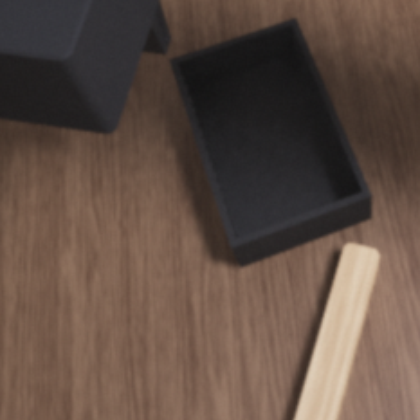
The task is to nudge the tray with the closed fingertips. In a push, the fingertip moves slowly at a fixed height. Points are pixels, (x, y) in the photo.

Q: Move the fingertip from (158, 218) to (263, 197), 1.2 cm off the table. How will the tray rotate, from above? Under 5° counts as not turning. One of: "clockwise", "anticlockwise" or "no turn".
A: anticlockwise

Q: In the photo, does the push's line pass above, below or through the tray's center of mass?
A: Below it

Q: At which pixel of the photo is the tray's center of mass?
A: (270, 142)
